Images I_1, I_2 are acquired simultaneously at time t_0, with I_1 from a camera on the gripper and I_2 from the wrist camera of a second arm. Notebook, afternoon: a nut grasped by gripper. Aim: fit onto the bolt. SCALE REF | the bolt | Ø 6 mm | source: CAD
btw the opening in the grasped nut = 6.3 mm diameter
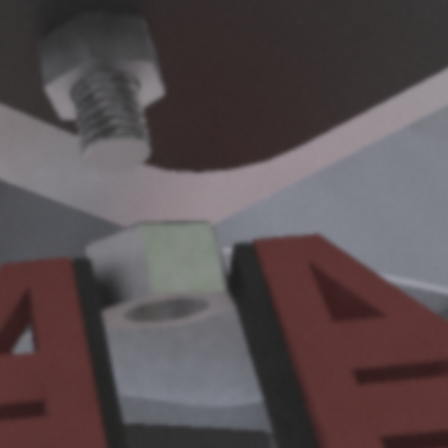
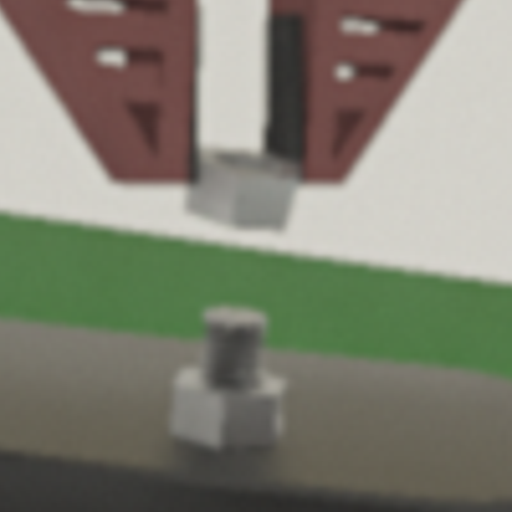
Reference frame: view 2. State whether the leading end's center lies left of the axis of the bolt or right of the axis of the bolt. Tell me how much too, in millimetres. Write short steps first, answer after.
Leading end at (237, 215), bolt at (236, 314)
Gap along the axis ≈ 8.8 mm
Pushed straight on, it lands at (229, 307)
Its miss has a component of 7.6 px left
Scale that way ≈ 10.83 px/mm
Offset = 7.6 / 10.83 = 0.7 mm
Answer: left, 0.7 mm
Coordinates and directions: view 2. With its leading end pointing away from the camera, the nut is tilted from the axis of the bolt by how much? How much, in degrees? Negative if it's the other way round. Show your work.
If it were straight, the nut would be seen about 81° from end-on
It's seen about 75° from end-on
Its back end leans 81 - 75 = 6° closer to the camera, so its leading end points farther from the camera
Answer: 6
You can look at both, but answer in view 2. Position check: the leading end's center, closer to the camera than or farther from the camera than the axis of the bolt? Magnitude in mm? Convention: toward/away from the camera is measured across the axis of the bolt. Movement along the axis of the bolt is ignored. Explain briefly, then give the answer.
View 2: leading end at (237, 215), bolt at (236, 314)
View 1: leading end at (153, 240), bolt at (116, 156)
Let g be the gap along the axis, d the offset away from view 2's camera, and s the offset to the right in view 2
s ≈ -0.7 mm
In view 2 it looks 9.2 mm out along the axis: 0.98 g + 0.21 d = 9.2
In view 1 it looks 1.6 mm across the axis (right is positive): 0.72 d + 0.69 s = 1.6
Solving: g = 8.8 mm, d = 2.9 mm
Answer: farther, 2.9 mm
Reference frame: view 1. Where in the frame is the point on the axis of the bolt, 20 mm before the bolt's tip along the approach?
(162, 410)
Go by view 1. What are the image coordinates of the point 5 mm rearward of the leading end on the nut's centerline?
(166, 309)
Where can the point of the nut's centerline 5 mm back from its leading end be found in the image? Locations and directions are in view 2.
(247, 163)
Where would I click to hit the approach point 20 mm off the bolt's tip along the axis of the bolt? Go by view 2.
(255, 97)
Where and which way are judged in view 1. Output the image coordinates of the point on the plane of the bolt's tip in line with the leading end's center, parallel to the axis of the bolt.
(133, 138)
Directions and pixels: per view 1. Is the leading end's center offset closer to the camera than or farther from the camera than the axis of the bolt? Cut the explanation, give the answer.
closer
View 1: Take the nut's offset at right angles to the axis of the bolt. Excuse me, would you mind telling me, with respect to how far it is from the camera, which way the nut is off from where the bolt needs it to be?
Too near the camera
